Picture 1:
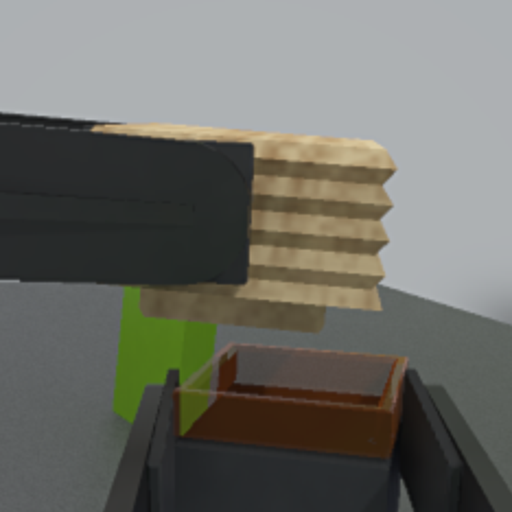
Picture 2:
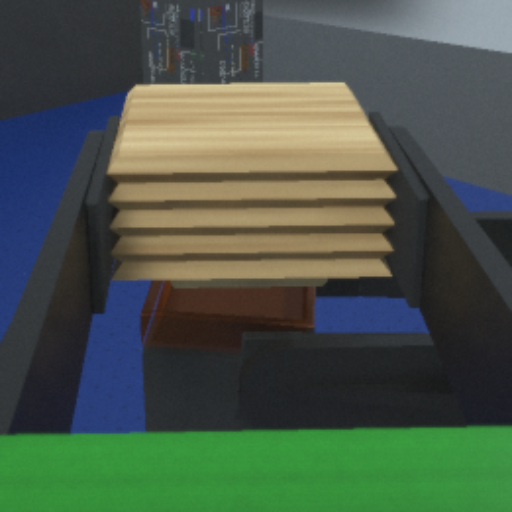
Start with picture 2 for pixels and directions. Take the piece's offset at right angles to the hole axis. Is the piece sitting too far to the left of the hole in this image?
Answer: No
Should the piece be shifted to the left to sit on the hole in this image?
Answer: Yes
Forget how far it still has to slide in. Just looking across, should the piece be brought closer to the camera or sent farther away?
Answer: farther away
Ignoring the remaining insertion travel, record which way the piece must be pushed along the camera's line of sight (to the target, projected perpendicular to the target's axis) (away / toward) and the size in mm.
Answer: Away, 11.4 mm
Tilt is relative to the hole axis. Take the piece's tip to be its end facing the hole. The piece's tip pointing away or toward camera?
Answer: toward
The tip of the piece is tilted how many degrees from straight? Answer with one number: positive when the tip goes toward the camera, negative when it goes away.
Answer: +3°
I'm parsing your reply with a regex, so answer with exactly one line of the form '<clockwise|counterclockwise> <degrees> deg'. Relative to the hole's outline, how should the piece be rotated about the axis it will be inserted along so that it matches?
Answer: clockwise 8 deg
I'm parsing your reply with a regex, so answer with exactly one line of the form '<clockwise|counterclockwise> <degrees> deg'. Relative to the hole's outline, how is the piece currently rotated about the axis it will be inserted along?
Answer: counterclockwise 8 deg
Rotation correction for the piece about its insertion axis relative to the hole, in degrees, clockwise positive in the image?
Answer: +8
